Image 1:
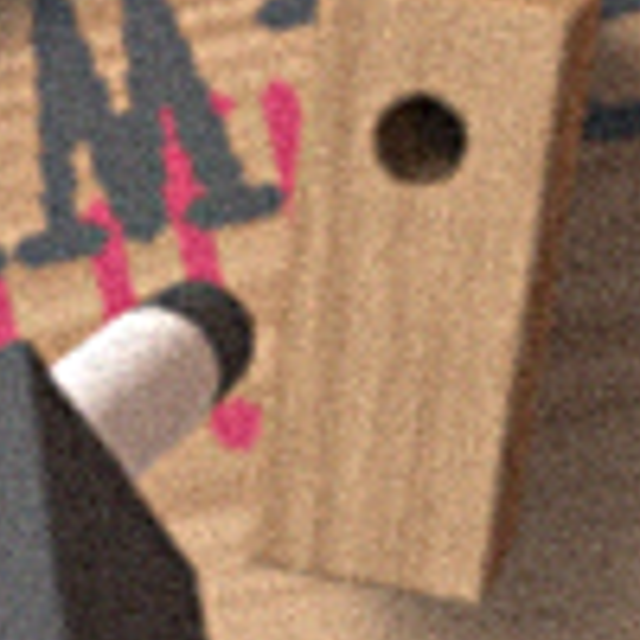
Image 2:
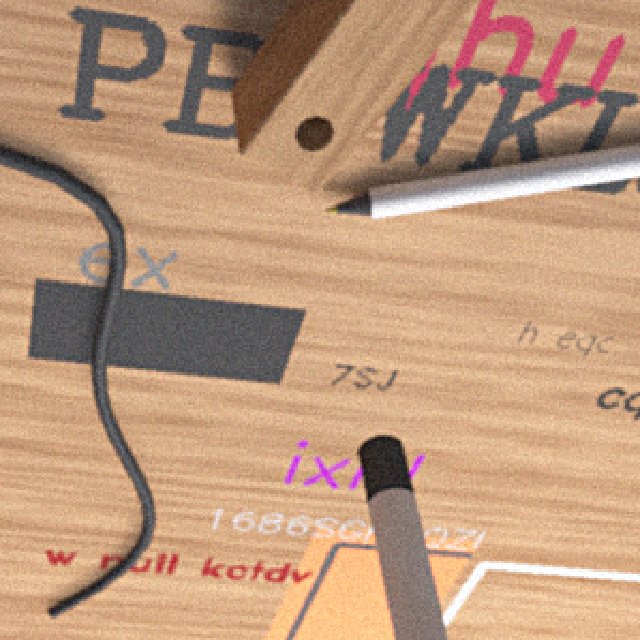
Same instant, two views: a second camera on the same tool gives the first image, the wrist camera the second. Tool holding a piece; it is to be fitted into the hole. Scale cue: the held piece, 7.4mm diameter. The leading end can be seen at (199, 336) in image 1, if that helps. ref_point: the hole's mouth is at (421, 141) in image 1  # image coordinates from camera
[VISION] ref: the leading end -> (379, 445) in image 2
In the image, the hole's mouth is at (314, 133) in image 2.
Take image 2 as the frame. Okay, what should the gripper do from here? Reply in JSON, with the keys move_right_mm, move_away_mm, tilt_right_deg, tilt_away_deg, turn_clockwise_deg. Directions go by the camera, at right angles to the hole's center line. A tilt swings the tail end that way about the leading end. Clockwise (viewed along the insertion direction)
{"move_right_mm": 0.0, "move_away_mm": 0.1, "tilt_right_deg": 0, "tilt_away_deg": 0, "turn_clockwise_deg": 0}

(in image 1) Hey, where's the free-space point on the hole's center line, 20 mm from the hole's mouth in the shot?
(383, 174)

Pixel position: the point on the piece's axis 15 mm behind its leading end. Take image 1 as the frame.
(140, 386)

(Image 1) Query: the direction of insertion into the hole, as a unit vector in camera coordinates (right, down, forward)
[0.29, -0.25, 0.92]

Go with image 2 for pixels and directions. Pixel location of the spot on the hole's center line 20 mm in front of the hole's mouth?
(326, 189)

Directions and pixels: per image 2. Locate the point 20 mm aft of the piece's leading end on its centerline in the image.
(400, 544)

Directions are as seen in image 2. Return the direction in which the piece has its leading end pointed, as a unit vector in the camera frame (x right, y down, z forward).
[-0.03, -0.78, 0.63]

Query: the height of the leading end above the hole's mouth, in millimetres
89.5

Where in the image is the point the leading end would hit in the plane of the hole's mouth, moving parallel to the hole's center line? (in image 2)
(314, 133)

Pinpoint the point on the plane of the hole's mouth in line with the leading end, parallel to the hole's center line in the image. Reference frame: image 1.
(421, 142)
